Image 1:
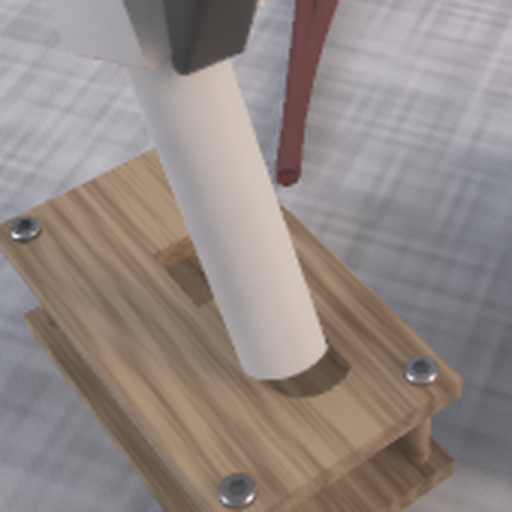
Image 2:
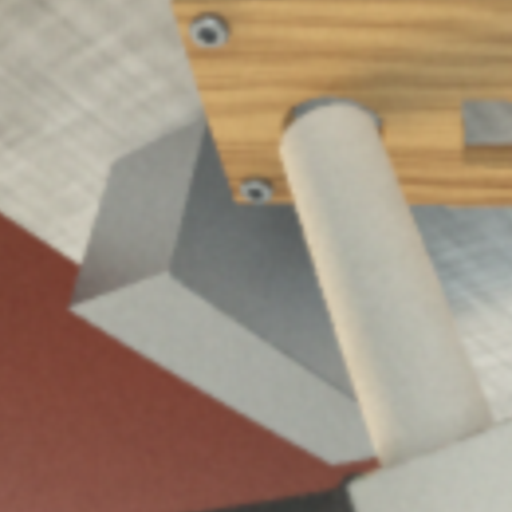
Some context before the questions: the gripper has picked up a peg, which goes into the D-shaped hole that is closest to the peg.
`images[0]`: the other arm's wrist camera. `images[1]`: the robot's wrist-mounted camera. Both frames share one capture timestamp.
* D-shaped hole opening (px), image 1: (302, 356)
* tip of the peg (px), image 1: (284, 350)
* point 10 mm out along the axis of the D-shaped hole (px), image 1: (299, 323)
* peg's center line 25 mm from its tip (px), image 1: (243, 237)
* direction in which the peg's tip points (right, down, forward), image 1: [0.26, 0.82, 0.51]
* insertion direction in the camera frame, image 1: [0.01, 0.66, 0.75]
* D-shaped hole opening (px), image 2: (334, 134)
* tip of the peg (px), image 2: (328, 141)
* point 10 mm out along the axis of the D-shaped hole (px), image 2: (327, 178)
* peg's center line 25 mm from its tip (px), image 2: (368, 255)
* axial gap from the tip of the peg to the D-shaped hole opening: 4.9 mm
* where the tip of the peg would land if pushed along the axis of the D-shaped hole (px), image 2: (331, 119)
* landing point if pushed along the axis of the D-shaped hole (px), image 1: (286, 366)

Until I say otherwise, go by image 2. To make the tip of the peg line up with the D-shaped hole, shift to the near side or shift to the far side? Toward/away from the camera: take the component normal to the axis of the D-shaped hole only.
far side

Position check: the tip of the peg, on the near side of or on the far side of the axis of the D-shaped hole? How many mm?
3.7 mm to the near side

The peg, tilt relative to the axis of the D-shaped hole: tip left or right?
left

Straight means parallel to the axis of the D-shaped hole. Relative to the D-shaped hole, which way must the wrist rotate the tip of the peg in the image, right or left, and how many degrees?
Right, 21 degrees

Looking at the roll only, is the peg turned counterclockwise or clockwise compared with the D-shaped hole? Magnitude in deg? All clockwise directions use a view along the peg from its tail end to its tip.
9 deg counterclockwise

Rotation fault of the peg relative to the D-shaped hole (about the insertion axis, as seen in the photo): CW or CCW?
CCW

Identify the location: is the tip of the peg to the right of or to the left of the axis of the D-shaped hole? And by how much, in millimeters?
0.9 mm left

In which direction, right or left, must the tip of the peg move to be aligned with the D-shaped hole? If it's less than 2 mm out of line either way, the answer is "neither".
neither

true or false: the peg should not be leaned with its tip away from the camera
true

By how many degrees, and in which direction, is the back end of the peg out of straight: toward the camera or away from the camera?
7°, toward the camera
